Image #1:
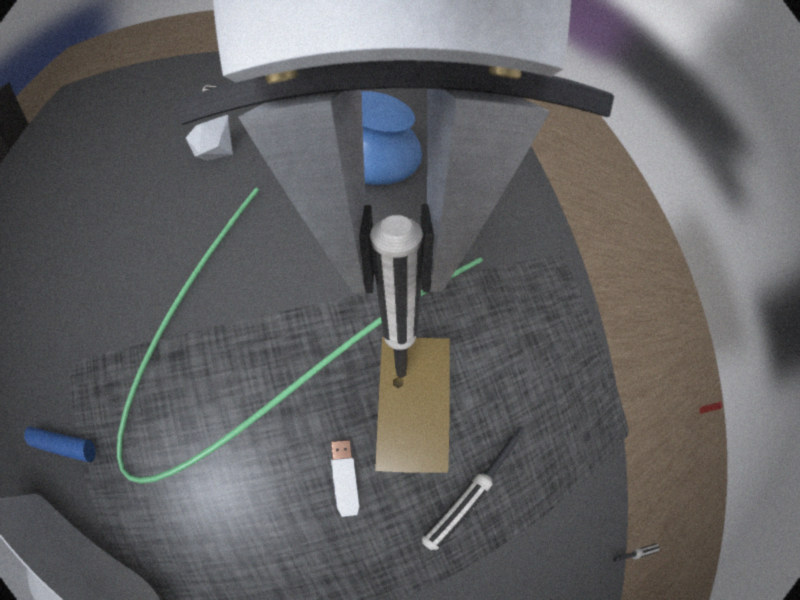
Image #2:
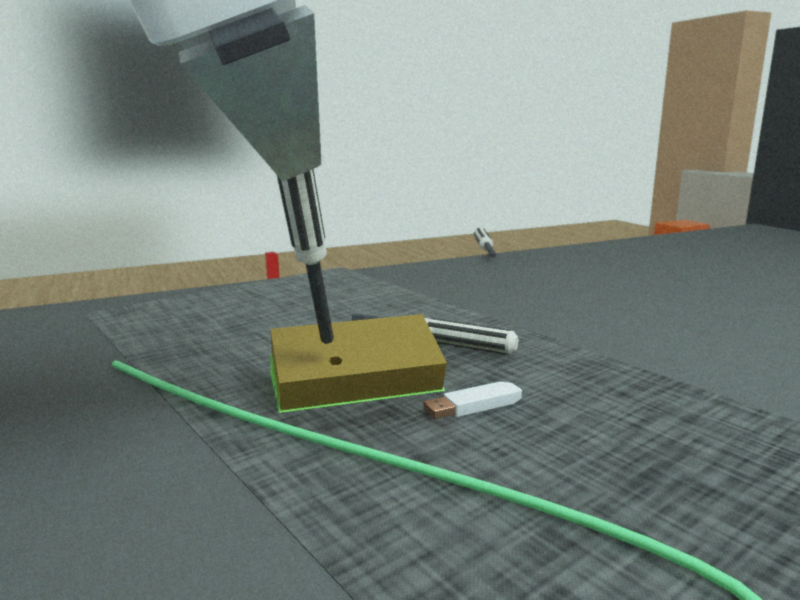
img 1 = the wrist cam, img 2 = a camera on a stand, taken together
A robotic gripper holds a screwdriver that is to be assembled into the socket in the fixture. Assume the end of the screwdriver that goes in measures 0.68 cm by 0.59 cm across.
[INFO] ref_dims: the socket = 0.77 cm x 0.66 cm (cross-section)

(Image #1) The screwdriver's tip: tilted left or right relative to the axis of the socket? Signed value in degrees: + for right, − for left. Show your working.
Tip at [401, 373]
50 mm back along its center line: [400, 336]
If it were straight, that would be at [399, 353]
The difference has a component of 0.8 px right
At about 2.26 px/mm, that's 0.8 / 2.26 = 0.4 mm
Its rear end leans asin(0.4 / 50) = 0° that way
Answer: 0

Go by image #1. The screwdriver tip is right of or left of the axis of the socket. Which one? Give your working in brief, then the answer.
Tip at [401, 373], socket at [398, 382]
Gap along the axis ≈ 12.4 mm
Pushed straight in, it lands at [401, 376]
Its miss has a component of 3.4 px right
Scale that way ≈ 1.58 px/mm
Offset = 3.4 / 1.58 = 2.2 mm
Answer: Right

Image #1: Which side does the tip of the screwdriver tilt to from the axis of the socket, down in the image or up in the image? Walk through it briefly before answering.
Tip at [401, 373]
50 mm back along its center line: [400, 336]
If it were straight, that would be at [399, 353]
The difference has a component of 17.4 px up in the image
At about 2.18 px/mm, that's 17.4 / 2.18 = 8.0 mm
Its rear end leans asin(8.0 / 50) = 9° that way, so its tip points down in the image
Answer: Down

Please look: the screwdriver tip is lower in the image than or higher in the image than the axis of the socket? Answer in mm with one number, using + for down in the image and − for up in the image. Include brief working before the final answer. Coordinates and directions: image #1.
Tip at [401, 373], socket at [398, 382]
Gap along the axis ≈ 12.4 mm
Pushed straight in, it lands at [401, 376]
Its miss has a component of 6.0 px up in the image
Scale that way ≈ 1.54 px/mm
Offset = 6.0 / 1.54 = 3.9 mm
Answer: -3.9

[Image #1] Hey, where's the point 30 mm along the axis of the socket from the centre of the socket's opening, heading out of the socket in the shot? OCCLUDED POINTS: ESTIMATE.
[396, 374]

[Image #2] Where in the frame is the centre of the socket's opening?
[335, 360]

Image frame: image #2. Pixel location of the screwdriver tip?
[327, 340]

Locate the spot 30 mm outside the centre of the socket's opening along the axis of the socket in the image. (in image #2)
[336, 313]

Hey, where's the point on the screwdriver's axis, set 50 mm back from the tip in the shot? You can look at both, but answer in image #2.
[311, 257]

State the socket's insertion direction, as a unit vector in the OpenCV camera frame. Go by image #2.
[-0.08, 0.82, 0.56]

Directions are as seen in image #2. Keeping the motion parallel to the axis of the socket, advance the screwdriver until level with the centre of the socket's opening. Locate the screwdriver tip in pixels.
[327, 359]
